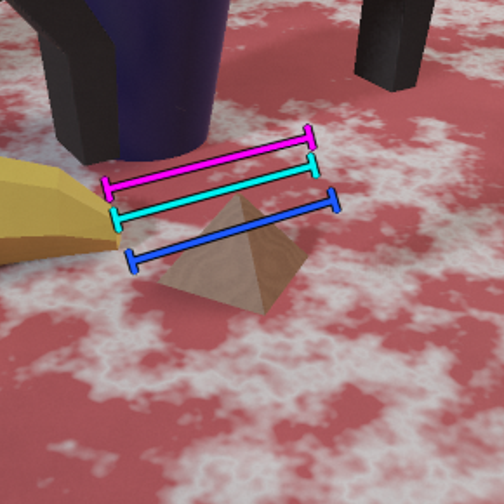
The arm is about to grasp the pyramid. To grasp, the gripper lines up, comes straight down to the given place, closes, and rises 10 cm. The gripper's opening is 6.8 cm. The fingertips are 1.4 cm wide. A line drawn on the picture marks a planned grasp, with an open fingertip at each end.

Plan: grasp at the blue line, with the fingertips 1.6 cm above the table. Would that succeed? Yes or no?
No
